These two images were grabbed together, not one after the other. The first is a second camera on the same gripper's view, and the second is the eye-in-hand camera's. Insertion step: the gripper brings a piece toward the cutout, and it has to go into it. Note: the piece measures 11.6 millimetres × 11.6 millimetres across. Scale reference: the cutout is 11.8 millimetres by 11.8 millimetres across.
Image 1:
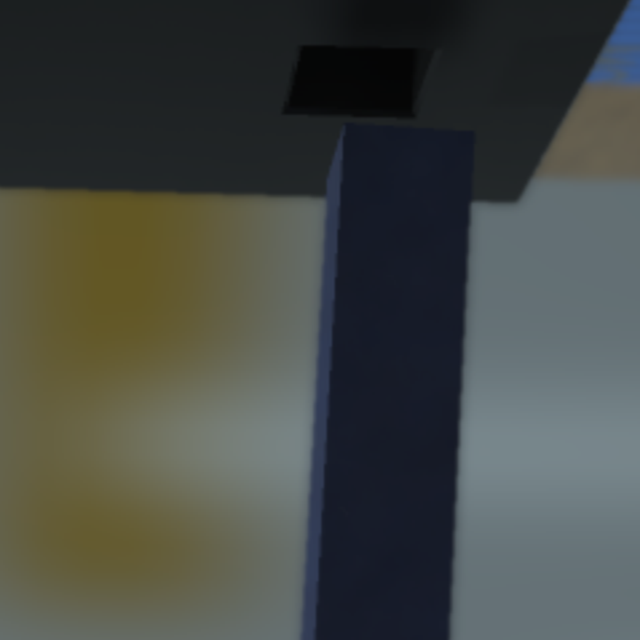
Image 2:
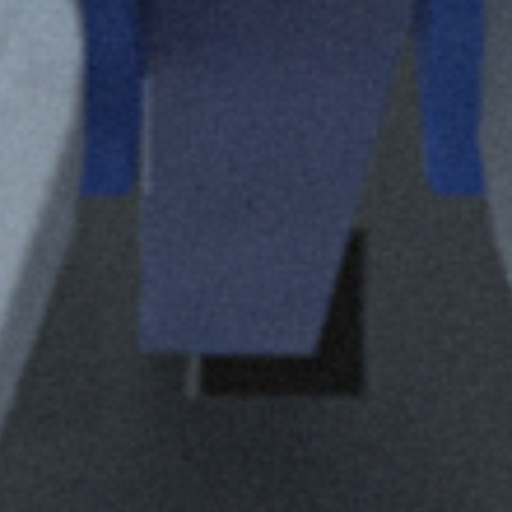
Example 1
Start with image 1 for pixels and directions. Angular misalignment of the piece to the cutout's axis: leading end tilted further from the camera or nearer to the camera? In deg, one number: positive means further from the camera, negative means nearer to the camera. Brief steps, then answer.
Leading end at [398, 156]
30 mm back along its center line: [381, 473]
If it were straight, that would be at [394, 474]
The difference has a component of 0.7 px nearer to the camera
At about 3.16 px/mm, that's 0.7 / 3.16 = 0.2 mm
Its rear end leans asin(0.2 / 30) = 0° that way
Final answer: 0
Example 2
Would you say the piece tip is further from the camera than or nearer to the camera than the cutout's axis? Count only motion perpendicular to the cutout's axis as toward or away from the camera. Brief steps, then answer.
Image 1: leading end at [398, 156], cutout at [359, 83]
Image 2: leading end at [226, 271], cutout at [281, 313]
Let g be the gap along the axis, d the offset away from image 1's camera, and s the offset to the right in image 1
s ≈ 3.6 mm
In image 1 it looks 6.5 mm out along the axis: 0.89 g + 0.46 d - 0.01 s = 6.5
In image 2 it looks 2.6 mm out along the axis: 0.26 g + 0.94 d - 0.22 s = 2.6
Solving: g = 6.4 mm, d = 1.8 mm
Final answer: further
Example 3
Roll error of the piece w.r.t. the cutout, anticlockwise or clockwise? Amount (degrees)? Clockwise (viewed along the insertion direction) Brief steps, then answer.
Across its leading end, its midline runs from [335, 152] to [461, 161]
Matched to the cutout, that would run from [335, 152] to [461, 161]
So it's rolled about 0°
Final answer: 0°
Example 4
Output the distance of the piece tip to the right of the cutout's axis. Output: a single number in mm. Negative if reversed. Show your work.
Leading end at [398, 156], cutout at [359, 83]
Gap along the axis ≈ 6.4 mm
Pushed straight in, it lands at [399, 90]
Its miss has a component of 40.2 px to the right
Scale that way ≈ 11.05 px/mm
Offset = 40.2 / 11.05 = 3.6 mm
Final answer: 3.6
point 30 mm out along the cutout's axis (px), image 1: [354, 399]
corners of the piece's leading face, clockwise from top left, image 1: [344, 122], [475, 131], [449, 189], [326, 180]
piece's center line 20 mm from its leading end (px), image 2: [240, 181]
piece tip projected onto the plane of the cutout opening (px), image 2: [226, 296]
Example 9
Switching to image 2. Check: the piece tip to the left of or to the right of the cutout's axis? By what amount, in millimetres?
3.9 mm left
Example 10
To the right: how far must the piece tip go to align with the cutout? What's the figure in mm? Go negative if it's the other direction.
3.9
